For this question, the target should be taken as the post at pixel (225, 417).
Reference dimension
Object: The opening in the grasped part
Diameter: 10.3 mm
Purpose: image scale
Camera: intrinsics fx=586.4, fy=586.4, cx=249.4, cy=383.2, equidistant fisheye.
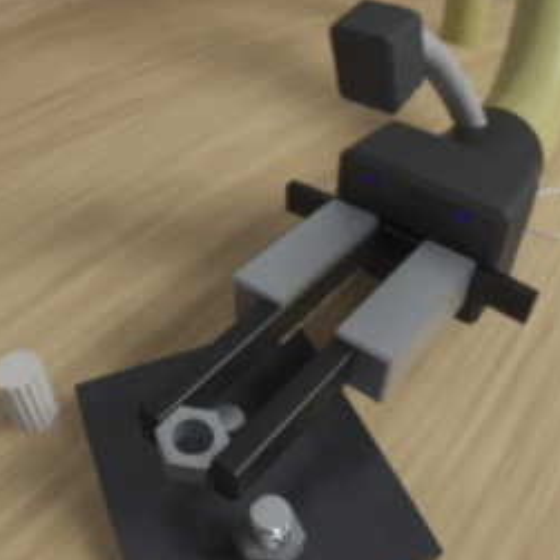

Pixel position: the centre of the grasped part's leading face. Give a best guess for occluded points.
(192, 453)

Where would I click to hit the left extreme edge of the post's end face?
(208, 419)

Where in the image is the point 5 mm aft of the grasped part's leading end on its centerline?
(192, 443)

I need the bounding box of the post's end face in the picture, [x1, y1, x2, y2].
[208, 403, 243, 432]

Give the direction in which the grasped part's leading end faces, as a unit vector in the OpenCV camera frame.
[-0.10, 0.58, 0.81]

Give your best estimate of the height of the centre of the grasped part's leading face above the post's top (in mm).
3.1

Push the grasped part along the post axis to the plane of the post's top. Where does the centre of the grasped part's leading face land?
(193, 460)

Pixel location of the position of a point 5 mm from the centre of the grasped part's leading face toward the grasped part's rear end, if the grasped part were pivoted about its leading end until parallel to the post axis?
(190, 442)

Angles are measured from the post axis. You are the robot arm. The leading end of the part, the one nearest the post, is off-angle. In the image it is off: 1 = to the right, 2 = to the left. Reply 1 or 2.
2

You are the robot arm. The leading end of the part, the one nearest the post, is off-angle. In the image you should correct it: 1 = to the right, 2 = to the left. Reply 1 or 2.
1

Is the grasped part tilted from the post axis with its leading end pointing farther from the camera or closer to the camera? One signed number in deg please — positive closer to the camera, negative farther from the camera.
-6

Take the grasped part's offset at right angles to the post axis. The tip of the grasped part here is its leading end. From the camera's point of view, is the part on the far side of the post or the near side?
The near side

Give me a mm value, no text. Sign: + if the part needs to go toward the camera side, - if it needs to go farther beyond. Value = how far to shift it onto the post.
-12.5

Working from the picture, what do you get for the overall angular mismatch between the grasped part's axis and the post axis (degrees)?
8
